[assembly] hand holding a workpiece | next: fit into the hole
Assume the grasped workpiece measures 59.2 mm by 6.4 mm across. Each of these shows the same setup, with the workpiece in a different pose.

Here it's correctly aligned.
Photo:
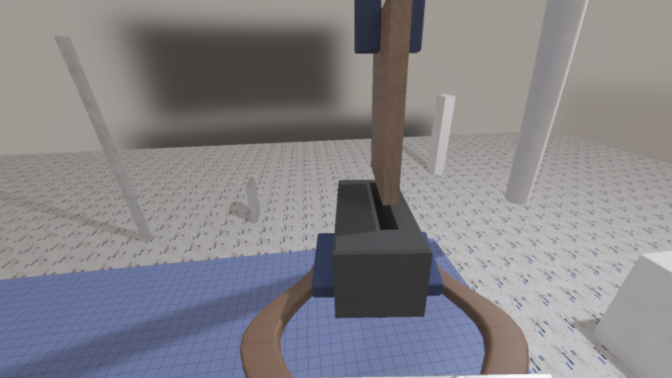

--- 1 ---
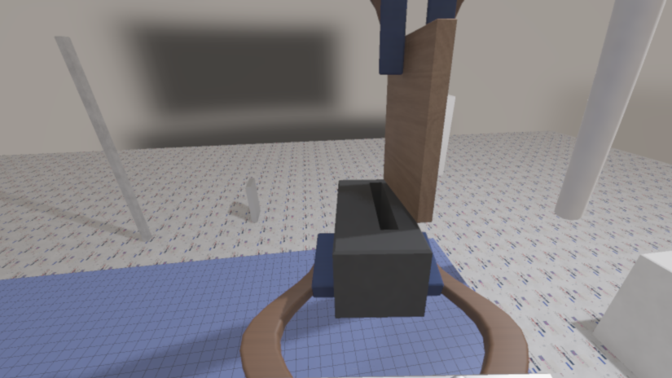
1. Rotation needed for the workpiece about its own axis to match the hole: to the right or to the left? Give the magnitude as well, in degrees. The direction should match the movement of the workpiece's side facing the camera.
Left, 6.6°
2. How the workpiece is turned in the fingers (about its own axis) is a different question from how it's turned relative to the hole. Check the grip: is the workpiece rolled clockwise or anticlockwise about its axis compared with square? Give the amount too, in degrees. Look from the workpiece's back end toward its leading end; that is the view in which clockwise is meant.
Anticlockwise, 15.6°
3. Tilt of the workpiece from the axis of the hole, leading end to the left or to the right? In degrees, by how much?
0.0°
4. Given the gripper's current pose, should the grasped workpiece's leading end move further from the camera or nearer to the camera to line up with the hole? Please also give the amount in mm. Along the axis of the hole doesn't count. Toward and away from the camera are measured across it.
Nearer, 2.0 mm
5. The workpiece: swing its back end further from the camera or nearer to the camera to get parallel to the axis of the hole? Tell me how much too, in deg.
0.0°

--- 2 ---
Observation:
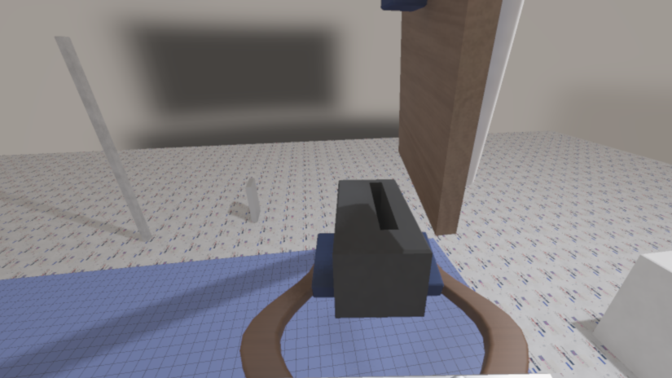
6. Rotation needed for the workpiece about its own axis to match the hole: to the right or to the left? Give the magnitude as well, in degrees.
Left, 1.8°
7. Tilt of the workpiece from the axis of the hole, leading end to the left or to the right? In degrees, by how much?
Right, 1.9°
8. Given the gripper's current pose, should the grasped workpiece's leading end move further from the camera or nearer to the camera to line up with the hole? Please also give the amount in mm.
Further, 24.8 mm
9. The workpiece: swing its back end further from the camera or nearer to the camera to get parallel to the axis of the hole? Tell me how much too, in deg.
Further, 13.7°

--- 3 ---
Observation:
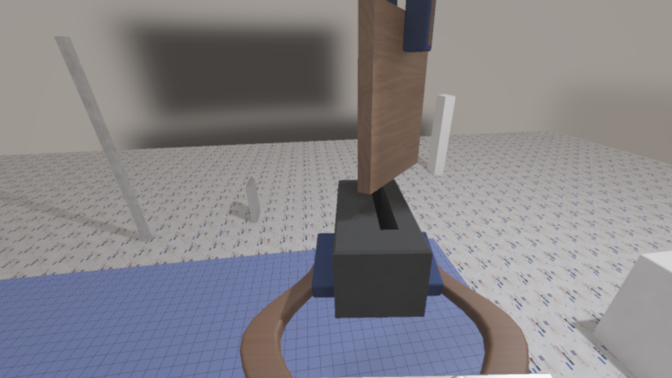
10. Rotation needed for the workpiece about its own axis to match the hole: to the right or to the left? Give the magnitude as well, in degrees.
Right, 33.1°
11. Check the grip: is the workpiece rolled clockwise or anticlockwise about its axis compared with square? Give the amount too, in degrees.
0.0°
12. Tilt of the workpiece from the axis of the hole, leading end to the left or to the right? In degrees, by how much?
Left, 0.1°
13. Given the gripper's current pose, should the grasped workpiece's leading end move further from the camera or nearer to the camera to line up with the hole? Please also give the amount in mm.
Nearer, 8.6 mm
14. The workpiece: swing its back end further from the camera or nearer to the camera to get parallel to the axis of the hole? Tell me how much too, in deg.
Further, 0.7°

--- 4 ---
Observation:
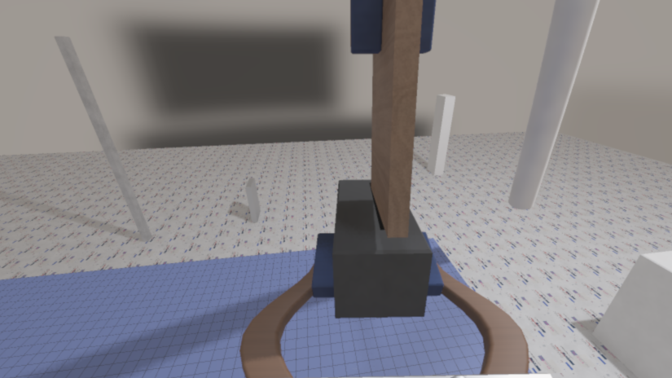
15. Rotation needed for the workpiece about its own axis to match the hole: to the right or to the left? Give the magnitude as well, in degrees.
Left, 0.2°
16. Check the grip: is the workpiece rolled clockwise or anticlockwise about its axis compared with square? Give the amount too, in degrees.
0.0°
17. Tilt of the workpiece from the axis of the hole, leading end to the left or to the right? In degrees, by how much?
Right, 0.7°
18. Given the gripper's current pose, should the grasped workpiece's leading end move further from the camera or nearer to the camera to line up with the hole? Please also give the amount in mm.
Further, 26.3 mm
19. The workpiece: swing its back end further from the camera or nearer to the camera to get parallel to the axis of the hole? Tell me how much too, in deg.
Nearer, 4.6°

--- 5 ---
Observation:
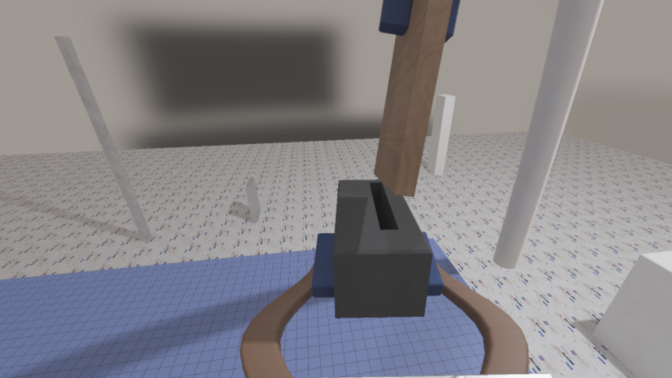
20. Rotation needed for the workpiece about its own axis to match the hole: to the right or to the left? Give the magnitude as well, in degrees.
0.0°
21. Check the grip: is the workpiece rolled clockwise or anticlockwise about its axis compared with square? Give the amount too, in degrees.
0.0°
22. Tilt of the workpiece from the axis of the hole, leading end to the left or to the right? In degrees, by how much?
Left, 7.1°
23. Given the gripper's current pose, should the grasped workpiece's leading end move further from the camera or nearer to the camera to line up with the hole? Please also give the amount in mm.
Further, 21.1 mm
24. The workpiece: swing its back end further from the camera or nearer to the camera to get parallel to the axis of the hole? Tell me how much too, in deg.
Nearer, 12.2°

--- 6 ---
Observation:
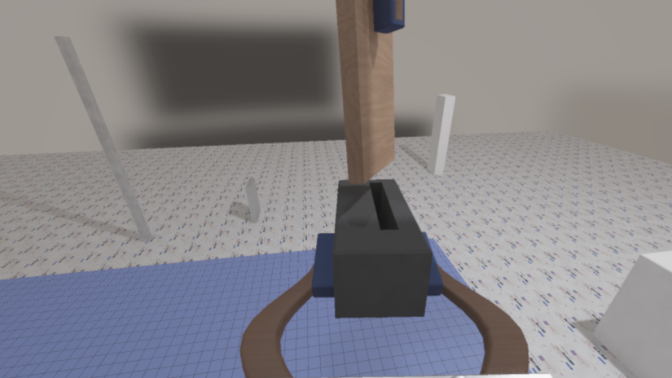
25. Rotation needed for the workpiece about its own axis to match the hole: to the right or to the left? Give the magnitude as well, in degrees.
Right, 20.6°
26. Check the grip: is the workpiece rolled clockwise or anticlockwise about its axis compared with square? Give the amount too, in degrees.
Anticlockwise, 29.1°
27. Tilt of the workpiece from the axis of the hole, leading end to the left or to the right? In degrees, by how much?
Right, 4.0°
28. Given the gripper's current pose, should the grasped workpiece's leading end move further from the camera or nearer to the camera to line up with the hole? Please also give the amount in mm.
Further, 1.8 mm
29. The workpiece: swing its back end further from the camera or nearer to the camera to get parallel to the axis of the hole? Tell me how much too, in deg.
Nearer, 5.5°

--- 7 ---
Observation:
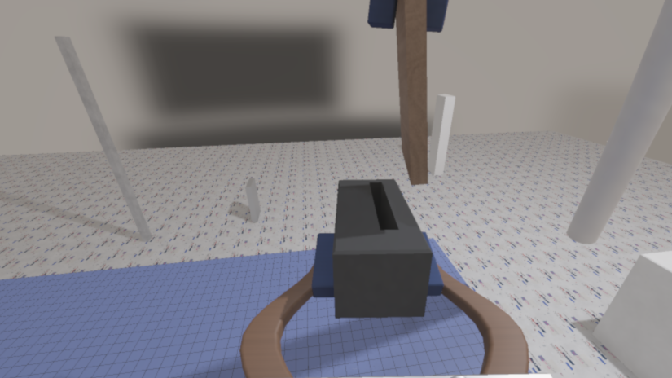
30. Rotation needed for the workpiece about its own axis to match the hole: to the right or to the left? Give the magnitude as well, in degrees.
Right, 7.0°
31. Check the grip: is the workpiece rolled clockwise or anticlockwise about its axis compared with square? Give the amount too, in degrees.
Anticlockwise, 8.6°
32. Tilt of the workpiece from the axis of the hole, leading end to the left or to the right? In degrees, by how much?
Right, 6.4°
